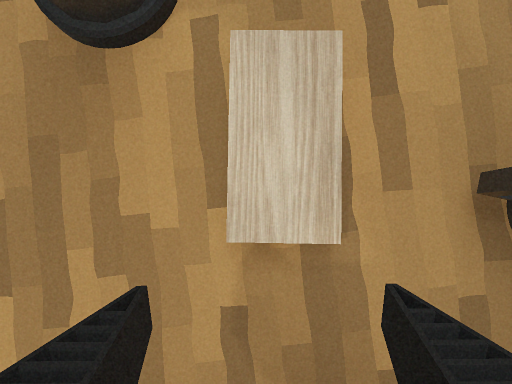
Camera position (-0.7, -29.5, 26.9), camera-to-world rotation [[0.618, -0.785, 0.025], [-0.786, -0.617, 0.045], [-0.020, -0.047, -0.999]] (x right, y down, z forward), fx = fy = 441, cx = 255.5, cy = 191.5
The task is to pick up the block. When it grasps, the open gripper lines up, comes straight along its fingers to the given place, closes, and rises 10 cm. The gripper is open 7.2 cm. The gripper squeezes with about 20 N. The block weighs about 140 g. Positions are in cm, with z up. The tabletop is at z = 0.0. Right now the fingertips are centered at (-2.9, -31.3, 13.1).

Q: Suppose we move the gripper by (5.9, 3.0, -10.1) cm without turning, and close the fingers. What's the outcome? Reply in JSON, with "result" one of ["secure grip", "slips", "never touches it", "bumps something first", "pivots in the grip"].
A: {"result": "secure grip"}

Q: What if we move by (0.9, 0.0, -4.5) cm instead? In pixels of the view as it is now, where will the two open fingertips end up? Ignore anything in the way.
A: (192, 265) and (367, 264)

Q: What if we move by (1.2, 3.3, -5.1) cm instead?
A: (138, 209) and (306, 207)

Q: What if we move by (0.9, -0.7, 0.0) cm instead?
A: (184, 299) and (418, 297)

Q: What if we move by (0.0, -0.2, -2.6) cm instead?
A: (171, 296) and (367, 294)

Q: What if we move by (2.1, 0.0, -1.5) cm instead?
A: (199, 249) and (409, 247)

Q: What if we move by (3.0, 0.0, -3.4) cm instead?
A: (220, 227) and (406, 225)

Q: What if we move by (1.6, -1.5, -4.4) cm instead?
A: (230, 276) and (406, 275)
